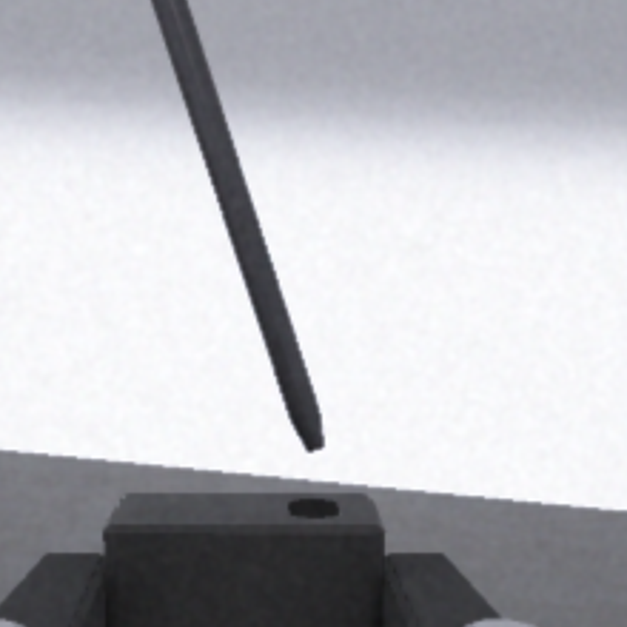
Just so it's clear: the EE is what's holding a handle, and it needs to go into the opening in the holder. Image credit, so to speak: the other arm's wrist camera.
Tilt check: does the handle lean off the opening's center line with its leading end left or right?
right
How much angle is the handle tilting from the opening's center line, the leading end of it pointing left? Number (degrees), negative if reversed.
-18.9
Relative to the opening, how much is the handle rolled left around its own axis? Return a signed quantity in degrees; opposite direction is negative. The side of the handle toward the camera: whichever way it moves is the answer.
-0.8
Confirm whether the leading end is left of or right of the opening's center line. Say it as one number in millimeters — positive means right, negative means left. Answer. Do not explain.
0
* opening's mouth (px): [313, 508]
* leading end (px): [315, 449]
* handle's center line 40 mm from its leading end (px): [195, 82]
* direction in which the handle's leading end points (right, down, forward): [0.32, 0.93, 0.19]
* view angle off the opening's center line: 78.6 deg
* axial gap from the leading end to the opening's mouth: 6 mm
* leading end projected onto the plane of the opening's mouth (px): [315, 504]
